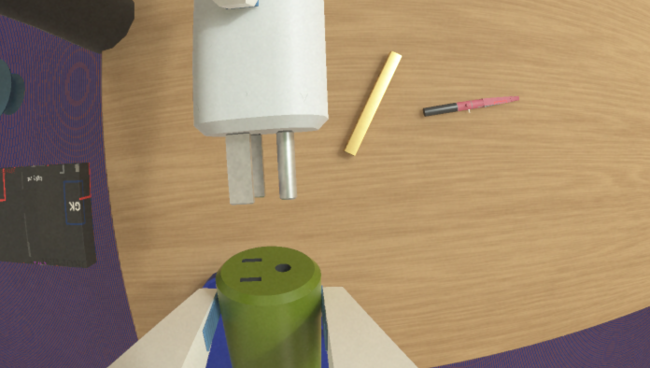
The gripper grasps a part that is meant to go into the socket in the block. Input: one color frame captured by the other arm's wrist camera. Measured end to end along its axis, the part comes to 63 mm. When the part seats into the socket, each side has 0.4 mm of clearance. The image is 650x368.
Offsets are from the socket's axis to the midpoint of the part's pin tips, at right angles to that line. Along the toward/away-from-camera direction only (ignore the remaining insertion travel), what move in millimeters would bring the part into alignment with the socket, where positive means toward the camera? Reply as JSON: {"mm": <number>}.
{"mm": -16}
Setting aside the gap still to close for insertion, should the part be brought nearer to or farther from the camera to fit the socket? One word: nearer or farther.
farther
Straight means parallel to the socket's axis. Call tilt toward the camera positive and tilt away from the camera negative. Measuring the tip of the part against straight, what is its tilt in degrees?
+13°
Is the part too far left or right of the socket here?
right
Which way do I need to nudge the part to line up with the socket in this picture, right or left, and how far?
Left, 2 mm
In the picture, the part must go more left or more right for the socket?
More left
